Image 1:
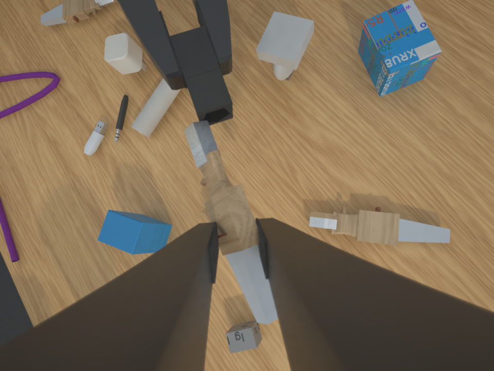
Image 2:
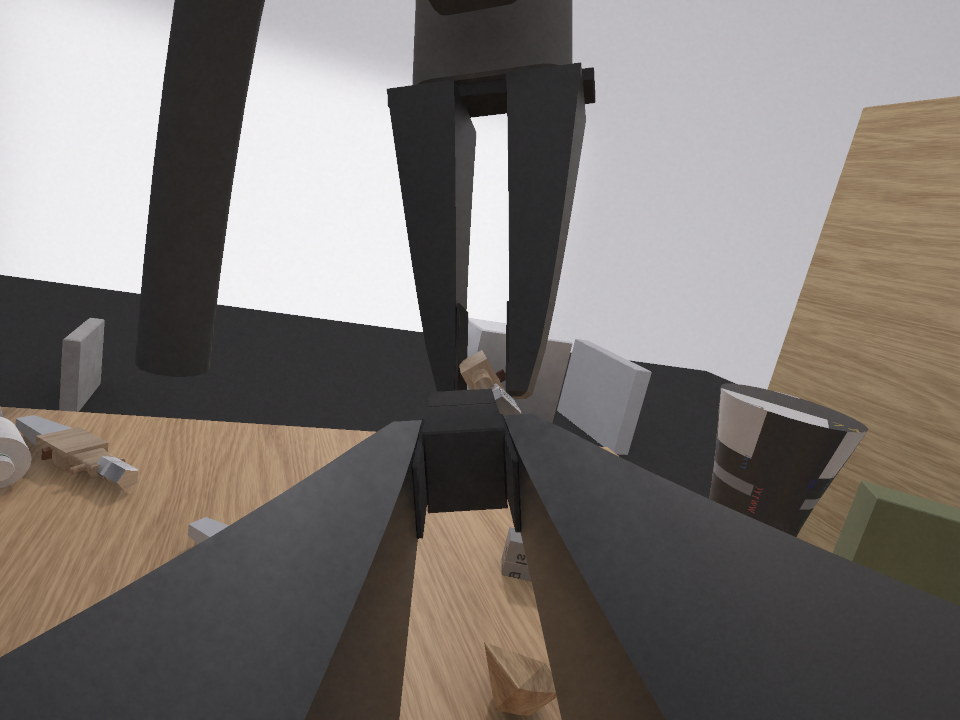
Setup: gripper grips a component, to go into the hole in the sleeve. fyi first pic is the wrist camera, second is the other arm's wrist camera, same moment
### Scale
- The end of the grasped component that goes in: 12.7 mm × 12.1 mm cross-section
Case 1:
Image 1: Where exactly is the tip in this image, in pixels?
(196, 126)
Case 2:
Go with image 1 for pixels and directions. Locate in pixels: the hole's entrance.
(216, 116)
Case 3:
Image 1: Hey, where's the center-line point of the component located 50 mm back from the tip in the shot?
(231, 221)
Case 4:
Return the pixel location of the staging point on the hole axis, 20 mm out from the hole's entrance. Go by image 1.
(229, 152)
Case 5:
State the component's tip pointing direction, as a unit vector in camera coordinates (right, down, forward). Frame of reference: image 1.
[-0.35, -0.93, 0.14]
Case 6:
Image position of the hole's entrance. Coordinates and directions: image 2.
(462, 421)
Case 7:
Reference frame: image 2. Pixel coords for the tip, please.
(499, 417)
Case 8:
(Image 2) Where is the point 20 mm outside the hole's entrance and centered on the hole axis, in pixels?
(461, 405)
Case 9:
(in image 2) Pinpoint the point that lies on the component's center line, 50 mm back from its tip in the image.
(487, 387)
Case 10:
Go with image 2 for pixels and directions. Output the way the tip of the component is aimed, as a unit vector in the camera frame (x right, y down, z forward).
[0.05, 0.13, -0.99]
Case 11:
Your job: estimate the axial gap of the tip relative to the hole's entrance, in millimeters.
2.0 mm
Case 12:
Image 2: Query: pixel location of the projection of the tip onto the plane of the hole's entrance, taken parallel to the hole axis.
(500, 418)
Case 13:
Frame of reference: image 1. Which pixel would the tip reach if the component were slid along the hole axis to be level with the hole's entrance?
(195, 122)
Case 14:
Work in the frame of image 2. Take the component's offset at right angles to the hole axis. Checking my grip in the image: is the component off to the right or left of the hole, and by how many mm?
Right, 10.9 mm
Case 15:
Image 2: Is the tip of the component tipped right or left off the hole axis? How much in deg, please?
right, 1°
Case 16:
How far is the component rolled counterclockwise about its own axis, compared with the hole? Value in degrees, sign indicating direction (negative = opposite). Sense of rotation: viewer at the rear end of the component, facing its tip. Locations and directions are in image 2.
-26
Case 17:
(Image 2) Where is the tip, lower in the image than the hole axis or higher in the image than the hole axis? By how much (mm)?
higher, 0.6 mm
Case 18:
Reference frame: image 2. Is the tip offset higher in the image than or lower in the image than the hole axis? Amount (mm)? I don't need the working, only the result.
higher, 0.6 mm
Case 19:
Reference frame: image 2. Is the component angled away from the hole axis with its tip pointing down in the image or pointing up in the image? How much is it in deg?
up, 1°
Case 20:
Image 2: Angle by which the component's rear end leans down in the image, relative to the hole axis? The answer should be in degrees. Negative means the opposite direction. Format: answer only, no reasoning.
1
